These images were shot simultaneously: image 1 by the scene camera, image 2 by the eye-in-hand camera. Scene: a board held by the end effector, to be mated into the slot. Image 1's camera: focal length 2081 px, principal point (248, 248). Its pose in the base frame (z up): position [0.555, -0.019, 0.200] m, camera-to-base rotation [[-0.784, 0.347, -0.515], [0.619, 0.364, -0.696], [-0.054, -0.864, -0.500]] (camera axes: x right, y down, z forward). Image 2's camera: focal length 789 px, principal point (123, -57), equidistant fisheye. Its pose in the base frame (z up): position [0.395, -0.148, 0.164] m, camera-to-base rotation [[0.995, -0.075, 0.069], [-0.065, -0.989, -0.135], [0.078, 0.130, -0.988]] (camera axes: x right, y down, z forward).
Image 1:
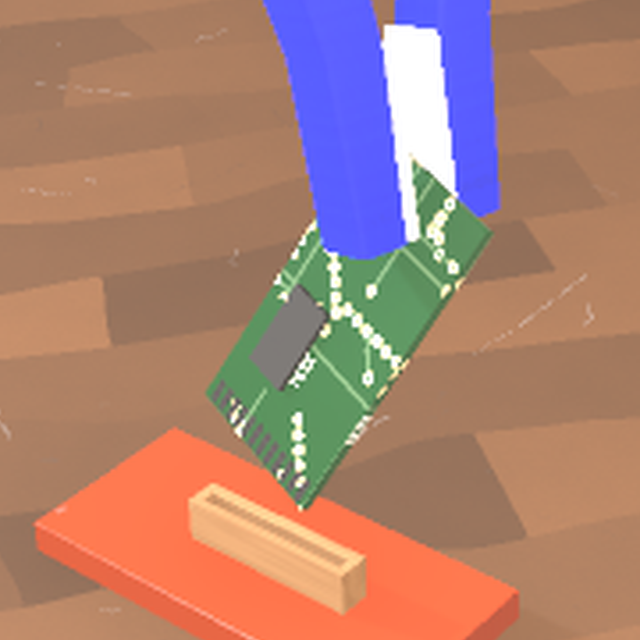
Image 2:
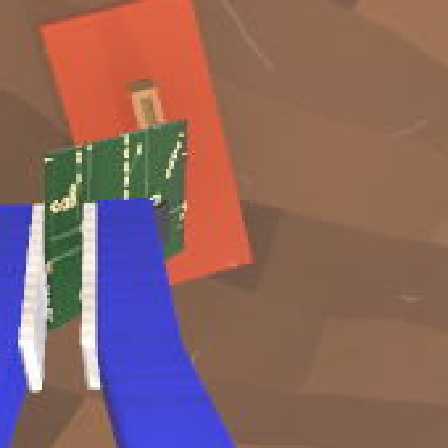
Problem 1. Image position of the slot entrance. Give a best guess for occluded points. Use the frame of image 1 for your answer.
(275, 528)

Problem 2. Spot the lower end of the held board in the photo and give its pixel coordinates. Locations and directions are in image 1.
(254, 451)

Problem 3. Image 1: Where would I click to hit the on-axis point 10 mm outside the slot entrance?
(271, 472)

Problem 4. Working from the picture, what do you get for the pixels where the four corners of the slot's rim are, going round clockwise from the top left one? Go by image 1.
(204, 498), (213, 492), (348, 558), (340, 565)

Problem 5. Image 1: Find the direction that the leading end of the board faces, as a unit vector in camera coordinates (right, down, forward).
[-0.50, 0.80, 0.33]

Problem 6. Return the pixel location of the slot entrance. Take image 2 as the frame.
(159, 154)

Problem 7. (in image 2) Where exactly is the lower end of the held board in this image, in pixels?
(182, 185)

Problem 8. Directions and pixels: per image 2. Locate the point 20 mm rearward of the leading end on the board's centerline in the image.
(136, 205)

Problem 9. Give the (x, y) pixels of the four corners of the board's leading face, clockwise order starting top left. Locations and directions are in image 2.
(180, 118), (187, 119), (184, 249), (176, 248)

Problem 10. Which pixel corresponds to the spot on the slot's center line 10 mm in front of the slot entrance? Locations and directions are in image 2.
(166, 174)

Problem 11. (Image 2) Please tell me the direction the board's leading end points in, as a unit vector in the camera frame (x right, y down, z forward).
[0.45, 0.10, 0.89]

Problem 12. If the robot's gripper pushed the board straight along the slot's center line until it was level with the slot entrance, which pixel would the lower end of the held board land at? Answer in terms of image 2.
(171, 155)

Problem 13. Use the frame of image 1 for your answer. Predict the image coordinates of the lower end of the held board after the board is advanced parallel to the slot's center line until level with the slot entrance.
(260, 533)

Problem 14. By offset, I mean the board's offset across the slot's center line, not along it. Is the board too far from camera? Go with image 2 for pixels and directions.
Yes

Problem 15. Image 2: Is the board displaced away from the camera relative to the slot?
Yes

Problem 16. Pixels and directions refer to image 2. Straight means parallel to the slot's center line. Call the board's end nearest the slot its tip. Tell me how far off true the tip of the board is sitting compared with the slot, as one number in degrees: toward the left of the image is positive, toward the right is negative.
-25°

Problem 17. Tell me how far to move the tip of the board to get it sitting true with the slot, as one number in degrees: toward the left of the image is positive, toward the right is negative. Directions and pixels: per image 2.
25°

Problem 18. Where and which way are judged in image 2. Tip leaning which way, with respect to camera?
Away from the camera.

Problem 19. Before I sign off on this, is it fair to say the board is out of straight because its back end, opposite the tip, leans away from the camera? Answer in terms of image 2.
No

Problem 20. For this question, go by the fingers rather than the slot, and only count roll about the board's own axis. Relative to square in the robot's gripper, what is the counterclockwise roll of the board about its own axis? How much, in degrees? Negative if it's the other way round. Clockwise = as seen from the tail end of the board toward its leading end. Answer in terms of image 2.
-5

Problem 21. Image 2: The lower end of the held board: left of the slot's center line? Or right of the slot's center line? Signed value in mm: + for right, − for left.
+2.3

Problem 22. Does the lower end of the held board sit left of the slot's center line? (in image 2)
No

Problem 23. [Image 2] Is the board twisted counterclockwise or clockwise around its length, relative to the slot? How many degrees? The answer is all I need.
13° clockwise

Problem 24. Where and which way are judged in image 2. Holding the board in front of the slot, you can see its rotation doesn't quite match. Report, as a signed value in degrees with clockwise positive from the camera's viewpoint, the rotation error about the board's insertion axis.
+13 degrees

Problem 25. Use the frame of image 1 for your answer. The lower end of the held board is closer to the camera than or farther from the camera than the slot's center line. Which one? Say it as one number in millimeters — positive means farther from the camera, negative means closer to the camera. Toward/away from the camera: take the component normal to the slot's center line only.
-1.1

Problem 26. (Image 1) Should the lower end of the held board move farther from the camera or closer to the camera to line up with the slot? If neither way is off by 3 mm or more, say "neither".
neither

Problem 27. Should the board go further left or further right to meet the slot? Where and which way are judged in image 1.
right
